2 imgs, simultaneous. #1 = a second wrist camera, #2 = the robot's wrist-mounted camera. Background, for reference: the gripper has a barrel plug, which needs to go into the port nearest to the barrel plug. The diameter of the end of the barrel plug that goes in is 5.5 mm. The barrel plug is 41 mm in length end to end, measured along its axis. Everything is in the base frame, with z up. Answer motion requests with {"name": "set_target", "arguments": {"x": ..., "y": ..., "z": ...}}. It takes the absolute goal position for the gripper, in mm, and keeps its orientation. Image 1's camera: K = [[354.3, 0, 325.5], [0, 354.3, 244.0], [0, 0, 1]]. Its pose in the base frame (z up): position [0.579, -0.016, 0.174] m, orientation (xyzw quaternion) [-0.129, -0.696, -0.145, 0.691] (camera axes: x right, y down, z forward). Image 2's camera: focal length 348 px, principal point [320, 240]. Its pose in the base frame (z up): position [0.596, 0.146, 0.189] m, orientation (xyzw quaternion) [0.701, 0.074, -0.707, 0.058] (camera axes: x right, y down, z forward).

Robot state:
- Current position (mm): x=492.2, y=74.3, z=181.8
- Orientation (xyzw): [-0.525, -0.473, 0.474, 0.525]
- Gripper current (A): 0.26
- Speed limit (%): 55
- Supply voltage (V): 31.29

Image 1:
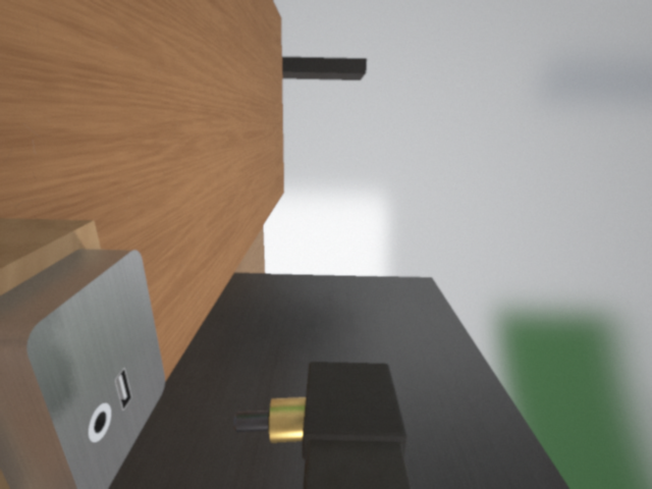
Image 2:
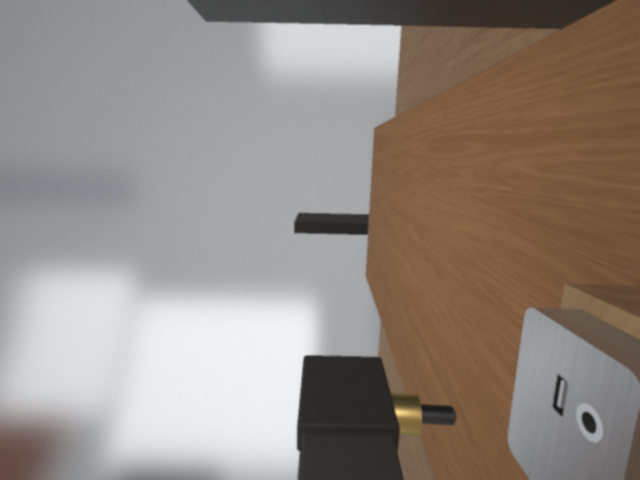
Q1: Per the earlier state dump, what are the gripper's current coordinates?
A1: x=492.2, y=74.3, z=181.8
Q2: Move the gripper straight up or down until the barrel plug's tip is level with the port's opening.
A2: {"name": "set_target", "arguments": {"x": 492.2, "y": 74.3, "z": 142.0}}
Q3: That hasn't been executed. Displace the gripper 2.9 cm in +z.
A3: {"name": "set_target", "arguments": {"x": 492.2, "y": 74.3, "z": 210.8}}
